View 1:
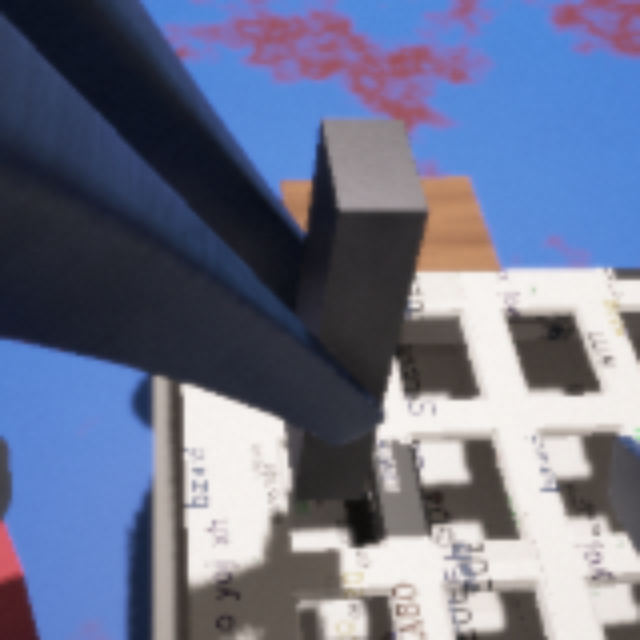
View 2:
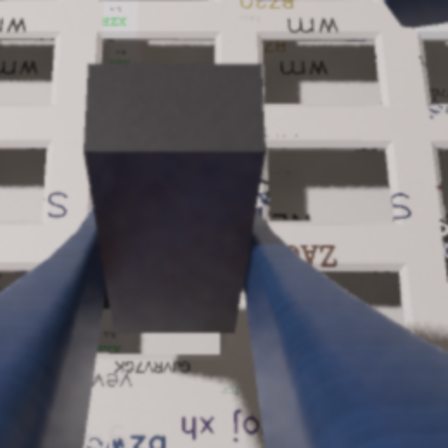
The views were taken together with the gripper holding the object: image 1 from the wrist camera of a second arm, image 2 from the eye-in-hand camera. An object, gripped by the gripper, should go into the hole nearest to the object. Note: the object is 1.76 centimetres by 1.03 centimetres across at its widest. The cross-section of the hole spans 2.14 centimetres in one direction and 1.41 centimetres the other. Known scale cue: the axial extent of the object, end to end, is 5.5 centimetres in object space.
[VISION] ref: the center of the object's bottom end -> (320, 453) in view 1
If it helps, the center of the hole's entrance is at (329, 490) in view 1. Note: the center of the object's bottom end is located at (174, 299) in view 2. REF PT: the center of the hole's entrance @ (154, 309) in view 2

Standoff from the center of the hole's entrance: 0.015 m
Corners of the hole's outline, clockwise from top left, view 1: (281, 442), (363, 438), (380, 543), (292, 547)
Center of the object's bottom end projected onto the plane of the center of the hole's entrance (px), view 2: (175, 327)
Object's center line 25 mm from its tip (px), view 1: (340, 340)

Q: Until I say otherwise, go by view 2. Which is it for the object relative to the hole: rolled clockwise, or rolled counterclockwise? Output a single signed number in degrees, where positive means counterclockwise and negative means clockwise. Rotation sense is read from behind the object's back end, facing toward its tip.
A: +0.4
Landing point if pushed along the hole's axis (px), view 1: (314, 509)
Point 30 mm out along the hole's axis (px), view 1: (345, 367)
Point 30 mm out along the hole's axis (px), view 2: (147, 244)

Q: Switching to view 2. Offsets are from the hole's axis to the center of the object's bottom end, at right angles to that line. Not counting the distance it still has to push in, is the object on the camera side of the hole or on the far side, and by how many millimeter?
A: On the camera side, 3 mm.
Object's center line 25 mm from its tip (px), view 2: (174, 230)

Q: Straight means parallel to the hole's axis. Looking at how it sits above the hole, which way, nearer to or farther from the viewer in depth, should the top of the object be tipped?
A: Toward the viewer

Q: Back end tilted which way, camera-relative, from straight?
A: Away from the camera.

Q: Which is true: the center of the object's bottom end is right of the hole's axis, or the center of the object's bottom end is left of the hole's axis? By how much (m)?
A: 0.003 m right

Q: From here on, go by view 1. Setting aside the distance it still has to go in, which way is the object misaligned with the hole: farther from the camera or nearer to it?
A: Nearer

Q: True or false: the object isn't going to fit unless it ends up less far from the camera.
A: False
